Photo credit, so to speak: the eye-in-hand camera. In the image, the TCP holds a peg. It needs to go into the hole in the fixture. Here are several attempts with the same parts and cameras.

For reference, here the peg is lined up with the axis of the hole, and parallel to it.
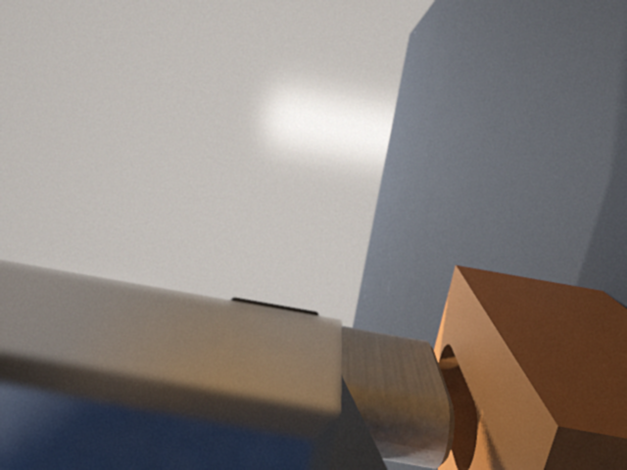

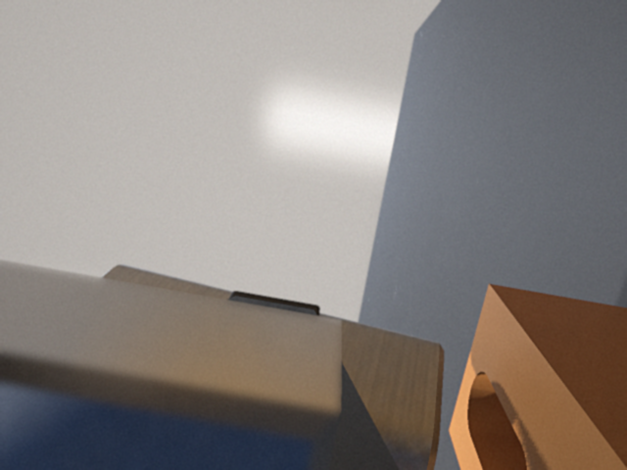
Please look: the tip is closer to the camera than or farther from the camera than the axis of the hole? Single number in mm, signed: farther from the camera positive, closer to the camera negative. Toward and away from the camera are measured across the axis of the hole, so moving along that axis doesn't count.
+4.1

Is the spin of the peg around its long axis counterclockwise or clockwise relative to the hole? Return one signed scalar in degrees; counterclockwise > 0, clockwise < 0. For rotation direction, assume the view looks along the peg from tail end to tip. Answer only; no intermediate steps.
-12

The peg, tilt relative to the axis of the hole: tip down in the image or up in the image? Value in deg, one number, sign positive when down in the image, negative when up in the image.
+5

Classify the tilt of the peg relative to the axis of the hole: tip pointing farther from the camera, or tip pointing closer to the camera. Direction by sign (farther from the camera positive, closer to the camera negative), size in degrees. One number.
-8

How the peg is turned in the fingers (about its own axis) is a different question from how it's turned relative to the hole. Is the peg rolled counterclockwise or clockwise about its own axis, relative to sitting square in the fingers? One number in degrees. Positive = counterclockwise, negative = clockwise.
-12

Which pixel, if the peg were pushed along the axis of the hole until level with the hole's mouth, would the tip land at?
[485, 420]

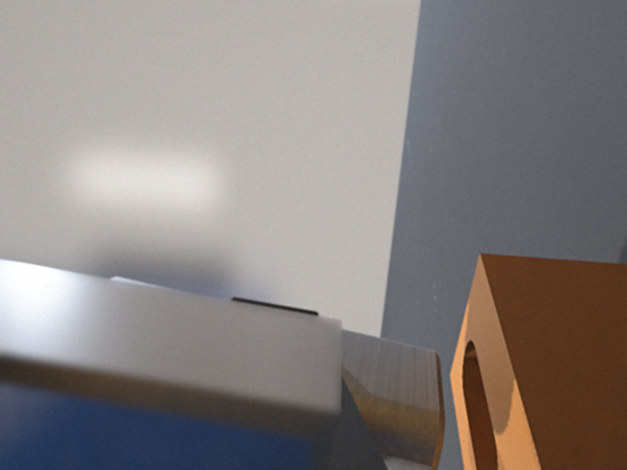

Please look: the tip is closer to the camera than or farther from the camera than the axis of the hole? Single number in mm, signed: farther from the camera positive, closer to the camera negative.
0.0

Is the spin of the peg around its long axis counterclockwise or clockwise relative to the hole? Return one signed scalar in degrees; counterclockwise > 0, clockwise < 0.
+18

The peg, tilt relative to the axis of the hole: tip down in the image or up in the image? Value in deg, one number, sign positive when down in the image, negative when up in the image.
+8

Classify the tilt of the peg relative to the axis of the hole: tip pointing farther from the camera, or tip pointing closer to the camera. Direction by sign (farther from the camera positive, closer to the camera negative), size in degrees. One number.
-2

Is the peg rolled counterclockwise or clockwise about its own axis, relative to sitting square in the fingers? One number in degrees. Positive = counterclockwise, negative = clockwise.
0

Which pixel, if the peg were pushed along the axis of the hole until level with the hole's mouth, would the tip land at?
[477, 414]

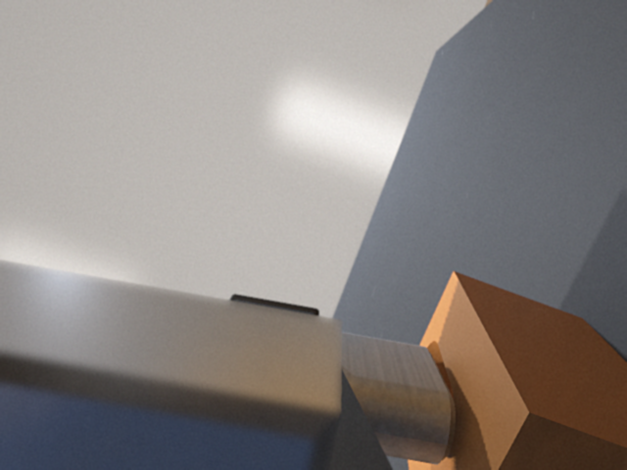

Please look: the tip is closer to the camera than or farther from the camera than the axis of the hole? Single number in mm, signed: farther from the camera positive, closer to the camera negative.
-9.1

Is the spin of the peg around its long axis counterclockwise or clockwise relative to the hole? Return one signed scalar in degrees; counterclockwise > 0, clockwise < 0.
+6

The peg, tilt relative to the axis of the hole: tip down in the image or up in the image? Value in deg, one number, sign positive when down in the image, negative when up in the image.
-10

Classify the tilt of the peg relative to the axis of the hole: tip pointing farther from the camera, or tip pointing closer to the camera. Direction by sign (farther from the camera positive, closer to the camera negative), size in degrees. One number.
-3

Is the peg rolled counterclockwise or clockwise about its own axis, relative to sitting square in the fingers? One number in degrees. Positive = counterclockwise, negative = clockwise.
+6

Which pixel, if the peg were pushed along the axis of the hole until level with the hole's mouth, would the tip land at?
[444, 403]

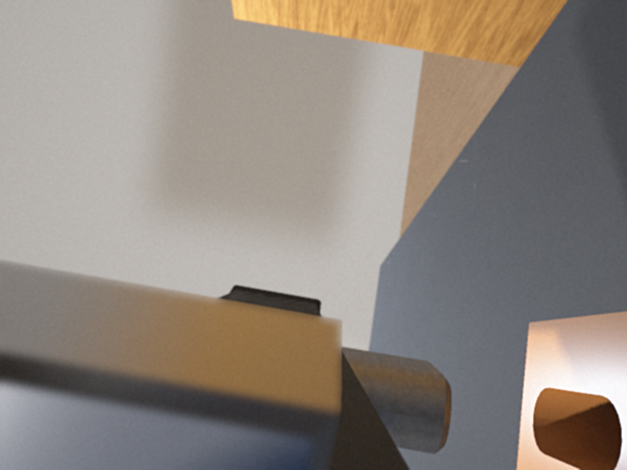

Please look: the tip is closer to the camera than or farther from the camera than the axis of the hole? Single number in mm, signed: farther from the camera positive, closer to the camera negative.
+0.1

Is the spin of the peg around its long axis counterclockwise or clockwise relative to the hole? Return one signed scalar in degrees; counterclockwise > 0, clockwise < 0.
-6

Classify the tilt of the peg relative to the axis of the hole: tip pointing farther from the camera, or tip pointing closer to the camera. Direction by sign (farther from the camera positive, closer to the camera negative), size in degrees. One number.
-5

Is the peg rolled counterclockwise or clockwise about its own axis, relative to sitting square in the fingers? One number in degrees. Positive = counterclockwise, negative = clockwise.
+21

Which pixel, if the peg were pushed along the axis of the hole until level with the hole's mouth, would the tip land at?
[570, 427]
